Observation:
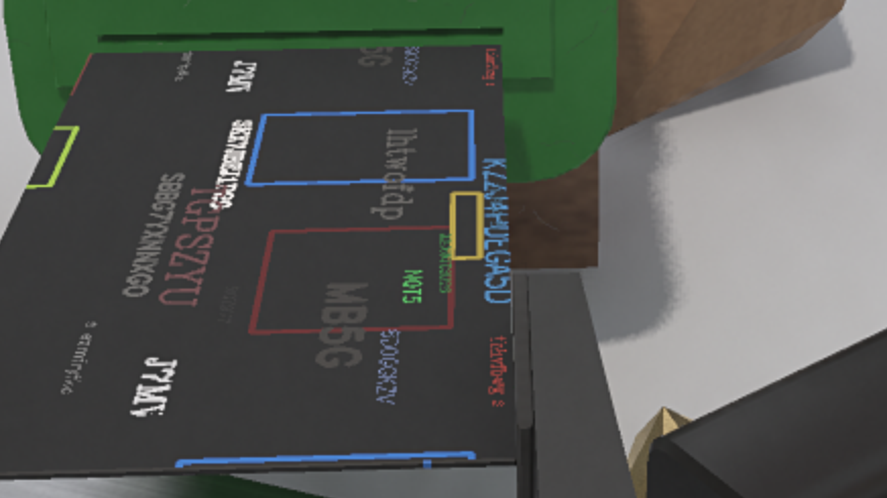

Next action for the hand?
It's lined up and straight, so slide it straight in.
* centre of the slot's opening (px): (300,35)
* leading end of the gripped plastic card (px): (296,51)
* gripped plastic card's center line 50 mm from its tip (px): (252,251)
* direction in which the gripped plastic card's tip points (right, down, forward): [-0.03, -0.45, 0.89]
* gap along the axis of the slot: 5 mm
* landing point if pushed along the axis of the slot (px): (300,35)
